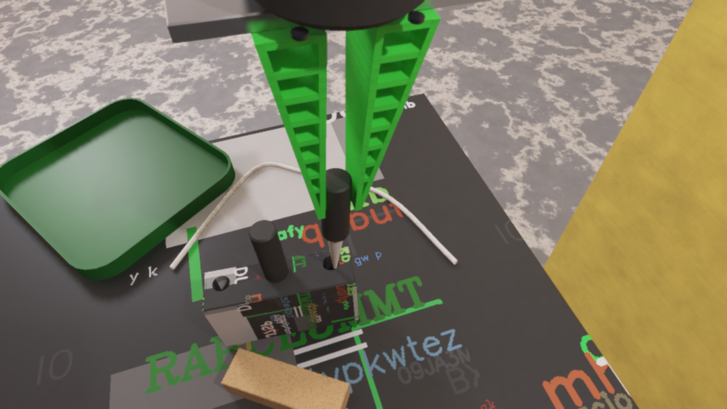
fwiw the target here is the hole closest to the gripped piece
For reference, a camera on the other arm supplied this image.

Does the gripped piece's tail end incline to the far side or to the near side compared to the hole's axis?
near side

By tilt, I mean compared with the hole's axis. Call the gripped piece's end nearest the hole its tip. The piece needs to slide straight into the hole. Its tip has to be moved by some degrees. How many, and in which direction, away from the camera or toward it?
4.0 degrees, toward the camera.

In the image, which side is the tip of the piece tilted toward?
Left

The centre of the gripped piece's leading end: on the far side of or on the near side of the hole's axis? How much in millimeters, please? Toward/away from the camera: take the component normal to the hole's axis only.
near side, 4 mm

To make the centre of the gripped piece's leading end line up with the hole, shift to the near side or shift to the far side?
far side

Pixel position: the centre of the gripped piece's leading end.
(335, 267)

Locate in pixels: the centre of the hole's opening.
(330, 263)

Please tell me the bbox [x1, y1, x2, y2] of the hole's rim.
[322, 255, 339, 270]

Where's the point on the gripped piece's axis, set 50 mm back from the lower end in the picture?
(335, 223)

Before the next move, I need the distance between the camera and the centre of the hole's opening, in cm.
28.4 cm

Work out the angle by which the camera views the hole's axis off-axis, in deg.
32.3 deg

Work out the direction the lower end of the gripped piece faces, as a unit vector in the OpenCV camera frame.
[-0.06, 0.59, 0.81]

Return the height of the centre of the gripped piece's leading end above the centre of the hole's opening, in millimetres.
1 mm

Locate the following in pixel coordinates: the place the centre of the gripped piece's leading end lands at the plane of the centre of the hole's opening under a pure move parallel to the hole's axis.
(335, 268)

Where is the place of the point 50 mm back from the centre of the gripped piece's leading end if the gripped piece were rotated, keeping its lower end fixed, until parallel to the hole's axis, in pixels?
(328, 219)
